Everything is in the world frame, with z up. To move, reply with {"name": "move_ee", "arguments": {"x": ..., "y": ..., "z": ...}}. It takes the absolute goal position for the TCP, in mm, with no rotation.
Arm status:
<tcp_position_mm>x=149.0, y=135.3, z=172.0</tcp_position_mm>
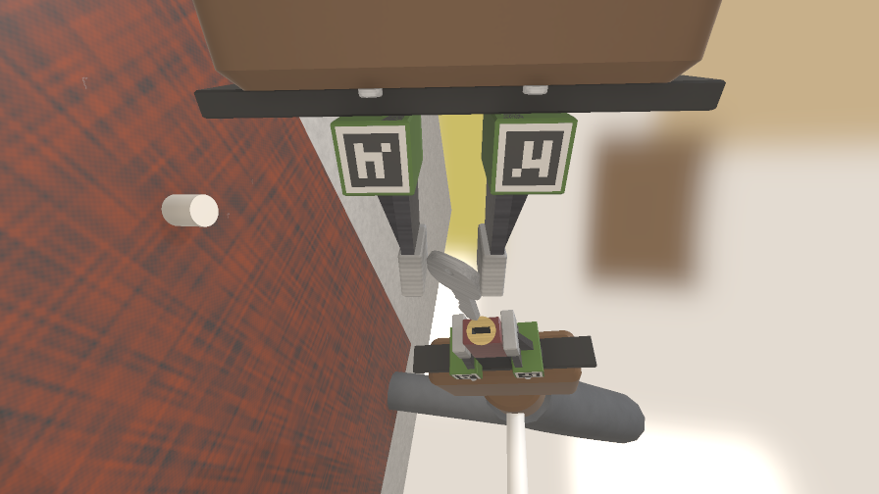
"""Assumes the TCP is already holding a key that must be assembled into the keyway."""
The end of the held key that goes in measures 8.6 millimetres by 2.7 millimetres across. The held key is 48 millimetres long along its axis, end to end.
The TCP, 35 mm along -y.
{"name": "move_ee", "arguments": {"x": 149.0, "y": 100.3, "z": 172.0}}
